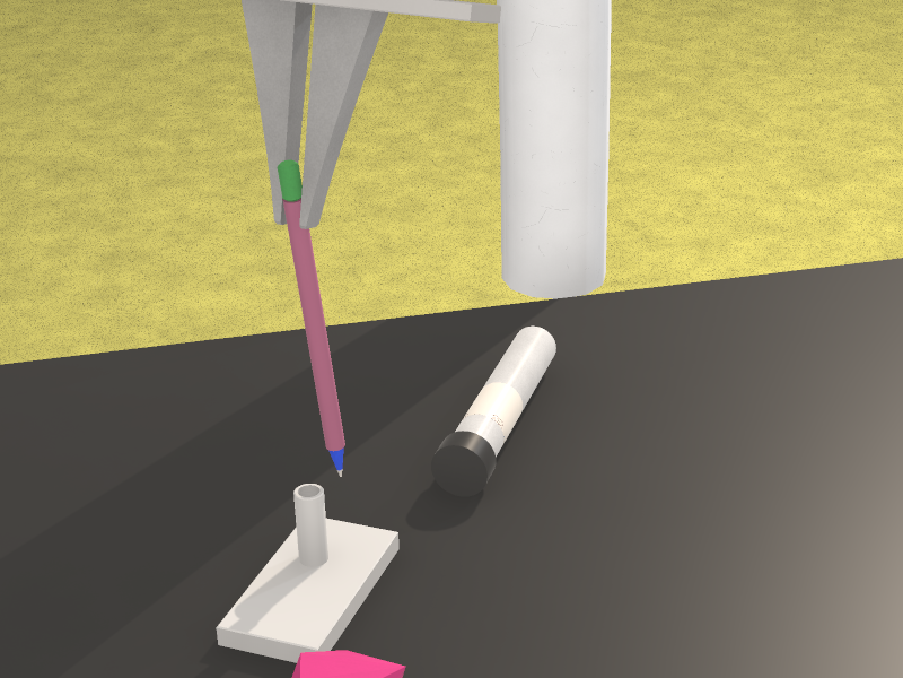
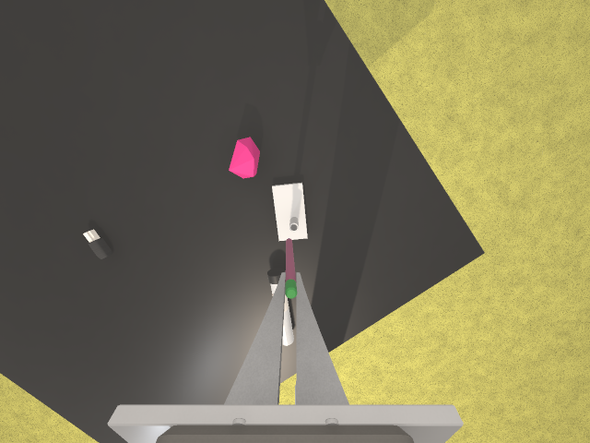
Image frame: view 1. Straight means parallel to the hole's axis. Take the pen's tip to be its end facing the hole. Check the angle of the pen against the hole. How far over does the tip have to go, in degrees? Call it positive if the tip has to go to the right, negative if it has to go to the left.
-5°
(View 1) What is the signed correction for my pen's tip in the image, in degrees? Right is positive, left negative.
-5°
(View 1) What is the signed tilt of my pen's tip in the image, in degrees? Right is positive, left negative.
5°
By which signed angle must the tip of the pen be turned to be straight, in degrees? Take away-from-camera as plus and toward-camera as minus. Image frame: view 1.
-3°
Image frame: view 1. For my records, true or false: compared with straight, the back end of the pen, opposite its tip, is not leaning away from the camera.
True
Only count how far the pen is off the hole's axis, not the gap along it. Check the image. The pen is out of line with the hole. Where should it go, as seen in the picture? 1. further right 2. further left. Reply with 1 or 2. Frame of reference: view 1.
2
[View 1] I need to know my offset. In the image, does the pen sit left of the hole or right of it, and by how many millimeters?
Right of it, 12.9 mm
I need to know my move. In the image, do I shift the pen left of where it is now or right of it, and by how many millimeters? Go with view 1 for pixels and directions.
Left of it, 12.9 mm
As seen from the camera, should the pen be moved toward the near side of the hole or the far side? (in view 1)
near
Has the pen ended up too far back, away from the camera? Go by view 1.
Yes
